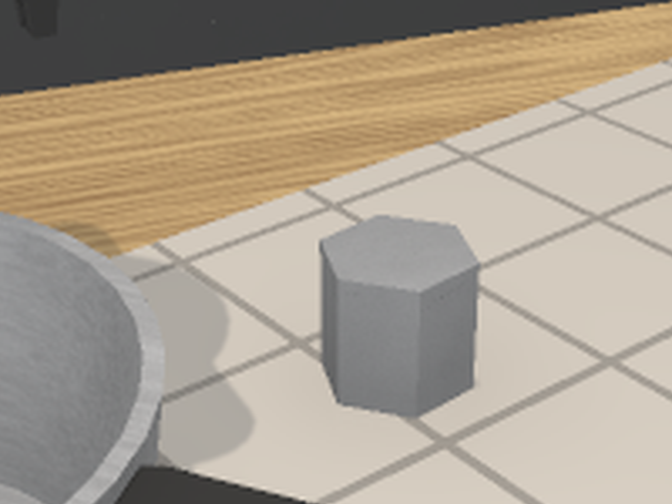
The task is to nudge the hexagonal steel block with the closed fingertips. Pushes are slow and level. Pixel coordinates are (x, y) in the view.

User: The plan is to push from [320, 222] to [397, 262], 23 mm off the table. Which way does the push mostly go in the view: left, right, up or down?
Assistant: right

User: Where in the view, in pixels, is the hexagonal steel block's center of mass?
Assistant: [397, 314]

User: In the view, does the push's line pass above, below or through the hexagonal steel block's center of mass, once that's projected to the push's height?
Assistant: Above it

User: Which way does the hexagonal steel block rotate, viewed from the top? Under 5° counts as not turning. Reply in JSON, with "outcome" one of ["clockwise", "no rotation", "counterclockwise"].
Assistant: {"outcome": "clockwise"}
